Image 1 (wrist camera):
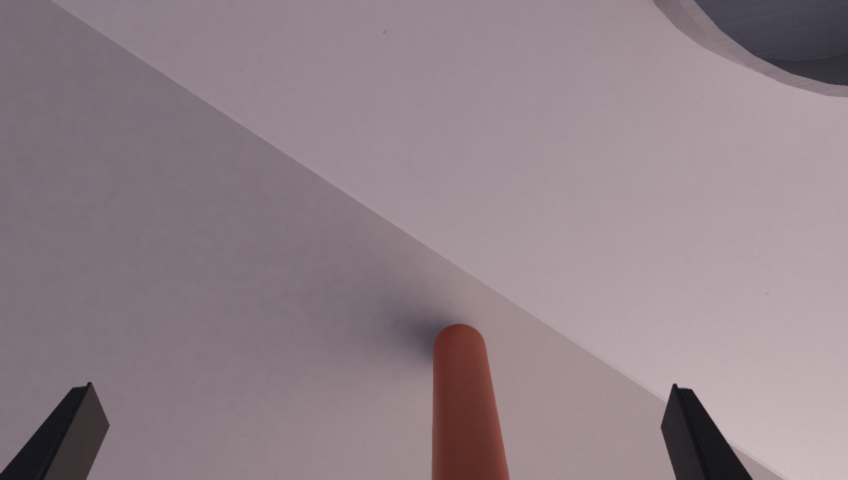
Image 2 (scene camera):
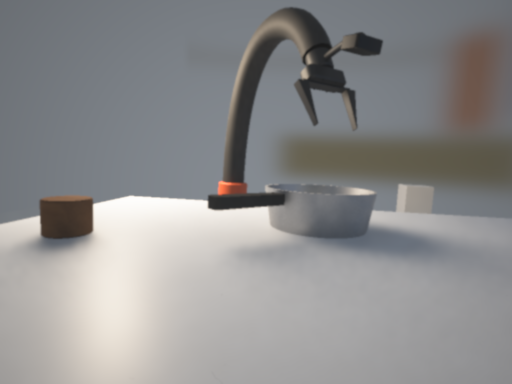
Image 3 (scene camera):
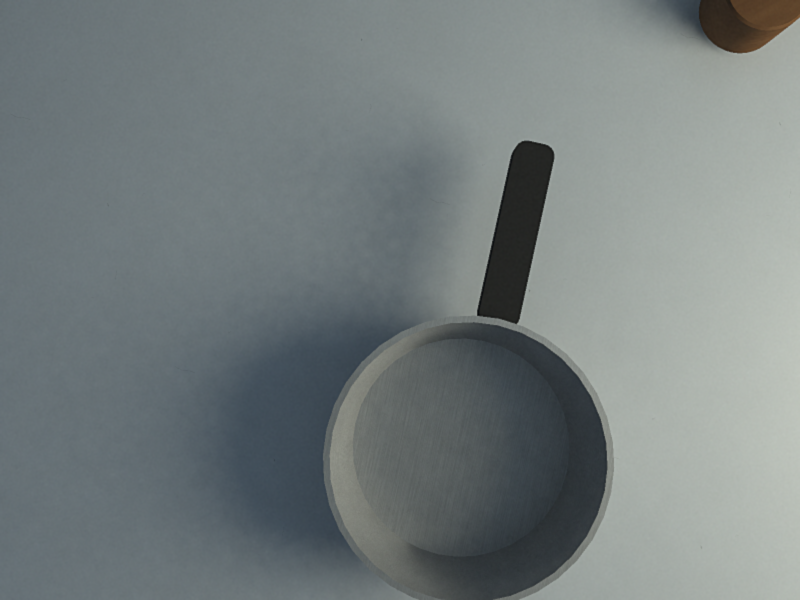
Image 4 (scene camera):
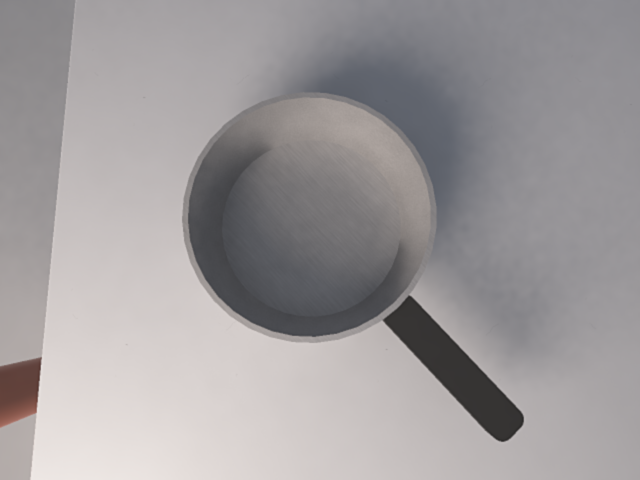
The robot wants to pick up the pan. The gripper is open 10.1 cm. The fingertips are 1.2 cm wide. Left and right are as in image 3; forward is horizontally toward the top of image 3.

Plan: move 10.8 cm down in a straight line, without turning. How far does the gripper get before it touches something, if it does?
All the way
